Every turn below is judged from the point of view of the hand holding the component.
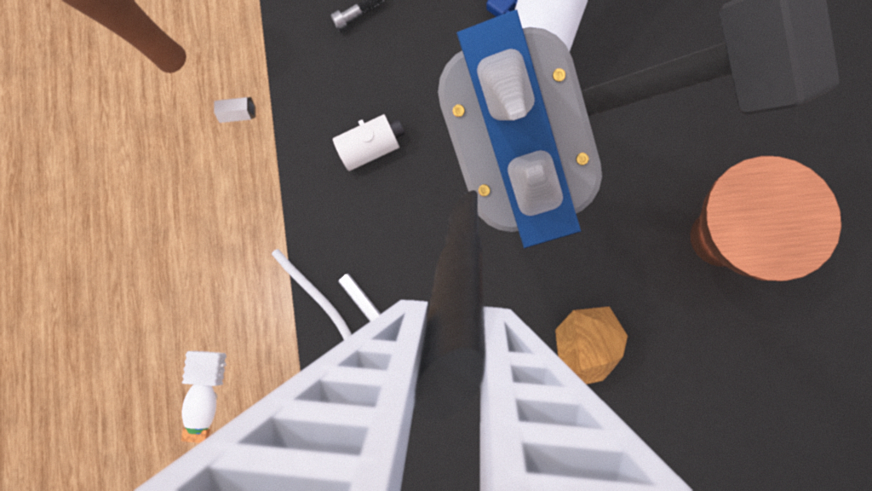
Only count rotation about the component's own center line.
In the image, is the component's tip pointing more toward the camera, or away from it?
Away

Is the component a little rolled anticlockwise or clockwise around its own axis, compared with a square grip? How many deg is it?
29.1 degrees clockwise

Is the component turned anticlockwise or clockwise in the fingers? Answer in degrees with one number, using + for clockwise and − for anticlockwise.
29.1
